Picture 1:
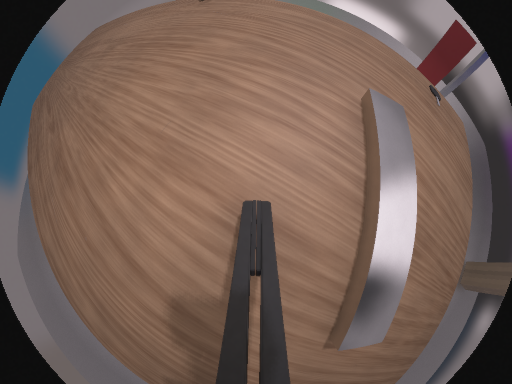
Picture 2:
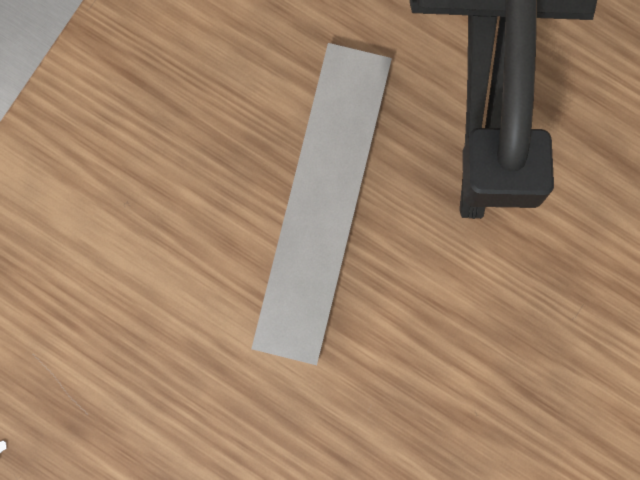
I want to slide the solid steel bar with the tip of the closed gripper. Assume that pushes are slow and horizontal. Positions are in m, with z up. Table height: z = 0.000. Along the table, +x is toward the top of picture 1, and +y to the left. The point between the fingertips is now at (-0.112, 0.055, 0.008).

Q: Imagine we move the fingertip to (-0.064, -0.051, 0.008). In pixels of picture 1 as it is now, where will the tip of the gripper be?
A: (395, 138)

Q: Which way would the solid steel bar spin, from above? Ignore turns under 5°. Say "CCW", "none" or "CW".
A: CW

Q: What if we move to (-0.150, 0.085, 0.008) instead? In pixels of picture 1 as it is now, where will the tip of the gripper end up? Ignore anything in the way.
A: (199, 275)

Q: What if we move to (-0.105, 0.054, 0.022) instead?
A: (260, 183)
